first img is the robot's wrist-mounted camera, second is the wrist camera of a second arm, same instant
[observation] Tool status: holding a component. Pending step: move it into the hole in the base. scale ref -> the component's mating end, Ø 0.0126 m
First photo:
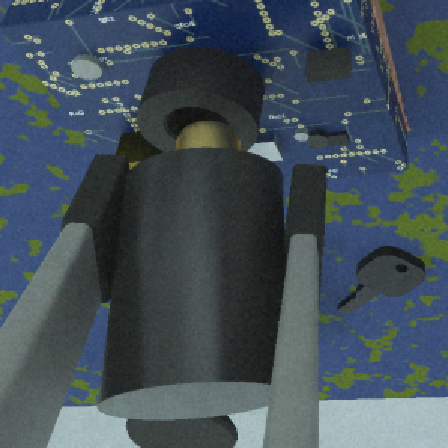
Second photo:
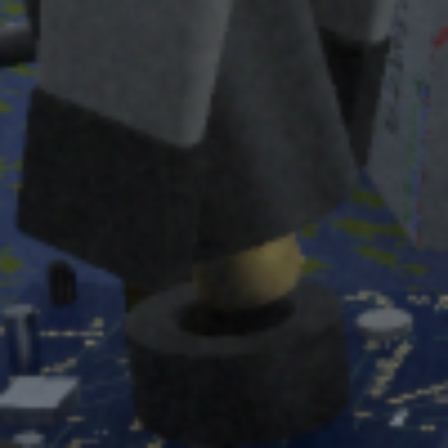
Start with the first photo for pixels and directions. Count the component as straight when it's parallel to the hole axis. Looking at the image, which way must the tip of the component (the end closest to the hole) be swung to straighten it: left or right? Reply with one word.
right
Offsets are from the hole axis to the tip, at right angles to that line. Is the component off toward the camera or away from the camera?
toward the camera
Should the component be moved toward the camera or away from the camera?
away from the camera
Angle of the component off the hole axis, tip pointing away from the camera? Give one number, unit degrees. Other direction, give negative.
-6
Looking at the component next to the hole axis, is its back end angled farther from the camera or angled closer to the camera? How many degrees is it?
6° farther
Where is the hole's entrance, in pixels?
(197, 127)
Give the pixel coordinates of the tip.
(208, 133)
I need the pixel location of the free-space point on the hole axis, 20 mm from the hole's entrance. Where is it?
(177, 213)
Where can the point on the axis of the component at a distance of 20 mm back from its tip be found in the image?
(203, 231)
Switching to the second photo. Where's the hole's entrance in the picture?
(232, 313)
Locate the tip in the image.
(253, 289)
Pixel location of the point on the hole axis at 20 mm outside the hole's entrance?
(216, 154)
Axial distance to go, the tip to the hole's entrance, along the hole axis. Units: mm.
5 mm
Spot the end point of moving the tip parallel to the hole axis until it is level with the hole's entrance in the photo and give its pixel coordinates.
(257, 331)
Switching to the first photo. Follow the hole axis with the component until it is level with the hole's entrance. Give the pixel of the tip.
(213, 111)
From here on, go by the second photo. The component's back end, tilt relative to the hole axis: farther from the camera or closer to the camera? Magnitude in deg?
1° closer
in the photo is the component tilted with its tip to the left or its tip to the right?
right
